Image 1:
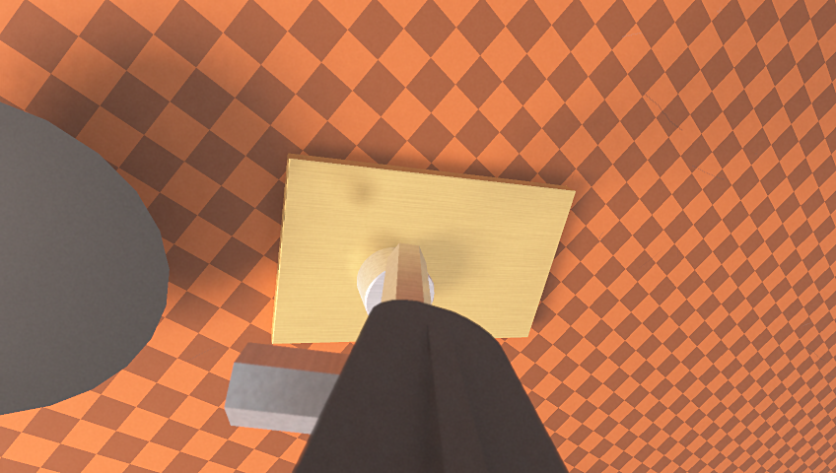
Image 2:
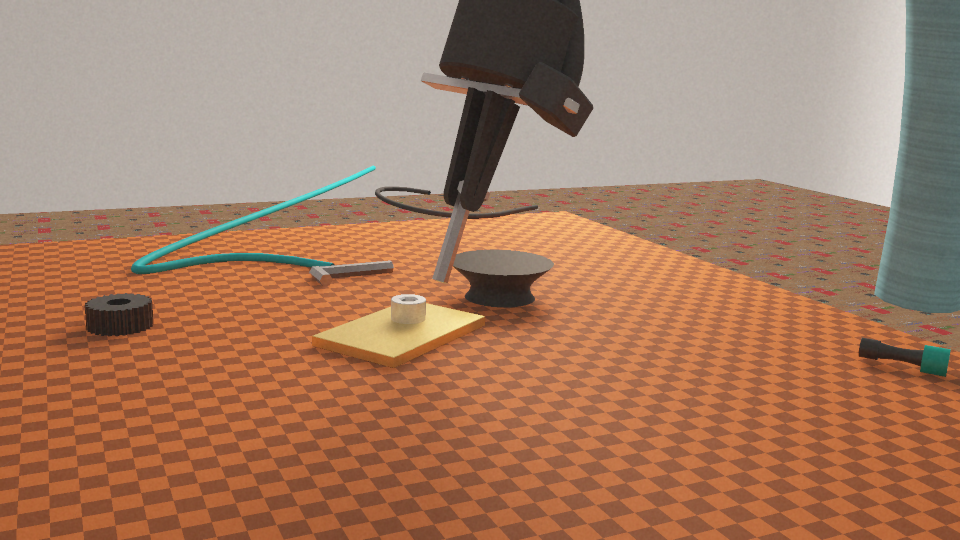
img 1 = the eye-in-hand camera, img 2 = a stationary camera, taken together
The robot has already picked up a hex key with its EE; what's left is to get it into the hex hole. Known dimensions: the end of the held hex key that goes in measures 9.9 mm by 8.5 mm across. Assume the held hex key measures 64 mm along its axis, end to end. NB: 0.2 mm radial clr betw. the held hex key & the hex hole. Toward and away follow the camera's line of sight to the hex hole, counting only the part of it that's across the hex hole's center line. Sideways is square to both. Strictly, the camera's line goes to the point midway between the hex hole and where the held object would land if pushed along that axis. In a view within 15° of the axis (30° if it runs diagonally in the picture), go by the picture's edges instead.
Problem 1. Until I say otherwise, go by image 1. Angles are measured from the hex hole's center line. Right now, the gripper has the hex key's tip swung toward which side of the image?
Right
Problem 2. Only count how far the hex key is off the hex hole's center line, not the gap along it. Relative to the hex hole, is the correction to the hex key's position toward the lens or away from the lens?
Away from the lens
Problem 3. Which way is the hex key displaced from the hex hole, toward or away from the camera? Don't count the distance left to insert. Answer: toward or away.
toward
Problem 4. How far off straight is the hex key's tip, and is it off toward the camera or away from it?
16°, away from the camera
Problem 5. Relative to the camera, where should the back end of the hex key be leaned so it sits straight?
Away from the camera
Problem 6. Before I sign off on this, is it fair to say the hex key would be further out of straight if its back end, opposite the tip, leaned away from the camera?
No
